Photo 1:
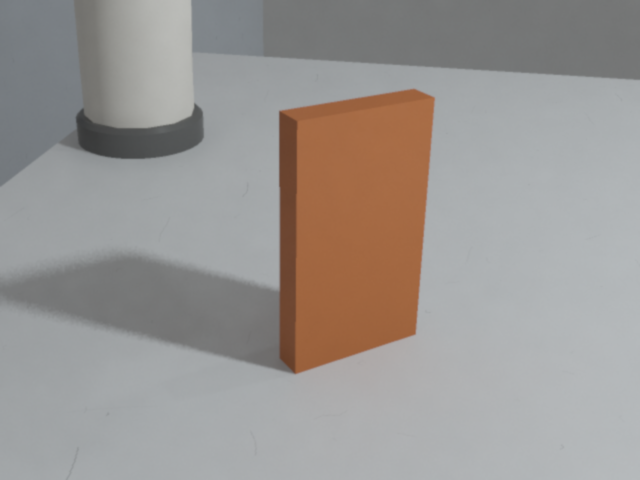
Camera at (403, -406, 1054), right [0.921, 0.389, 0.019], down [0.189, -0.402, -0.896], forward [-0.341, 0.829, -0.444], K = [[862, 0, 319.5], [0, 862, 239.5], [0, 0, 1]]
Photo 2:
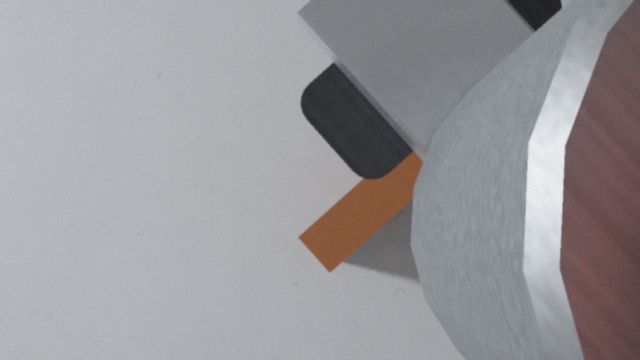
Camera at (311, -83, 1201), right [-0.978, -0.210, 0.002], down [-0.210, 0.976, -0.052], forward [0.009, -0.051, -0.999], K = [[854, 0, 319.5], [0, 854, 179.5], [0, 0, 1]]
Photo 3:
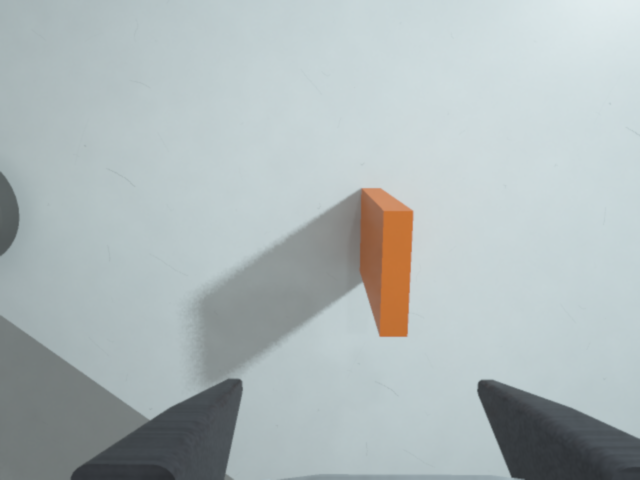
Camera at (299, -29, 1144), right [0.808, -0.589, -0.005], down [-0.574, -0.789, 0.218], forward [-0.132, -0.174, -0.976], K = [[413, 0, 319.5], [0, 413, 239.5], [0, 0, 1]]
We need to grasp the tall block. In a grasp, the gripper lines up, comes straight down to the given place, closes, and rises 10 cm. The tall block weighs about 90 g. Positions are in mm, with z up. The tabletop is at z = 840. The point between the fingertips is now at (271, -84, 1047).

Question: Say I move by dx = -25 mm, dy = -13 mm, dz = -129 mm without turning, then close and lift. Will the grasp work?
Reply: No

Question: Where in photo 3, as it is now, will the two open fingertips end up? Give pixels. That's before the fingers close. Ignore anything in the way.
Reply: (264, 299) and (369, 299)

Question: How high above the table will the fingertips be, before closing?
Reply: 78 mm

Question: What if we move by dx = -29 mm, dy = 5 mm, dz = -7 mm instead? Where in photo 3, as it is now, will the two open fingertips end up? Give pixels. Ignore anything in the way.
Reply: (158, 413) and (373, 413)
